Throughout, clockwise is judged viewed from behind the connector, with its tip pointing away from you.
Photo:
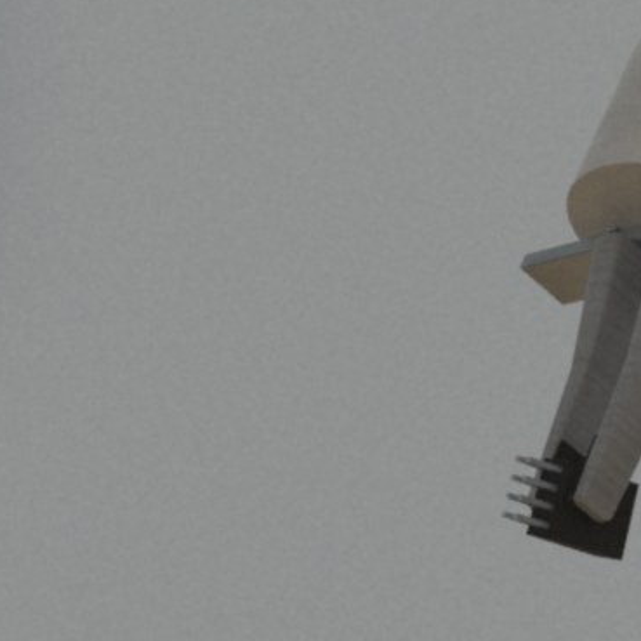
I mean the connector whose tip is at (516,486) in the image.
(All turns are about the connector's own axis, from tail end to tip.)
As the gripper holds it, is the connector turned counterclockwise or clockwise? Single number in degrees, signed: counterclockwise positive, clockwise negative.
9
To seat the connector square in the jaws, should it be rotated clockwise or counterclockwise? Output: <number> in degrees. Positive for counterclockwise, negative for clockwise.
-9
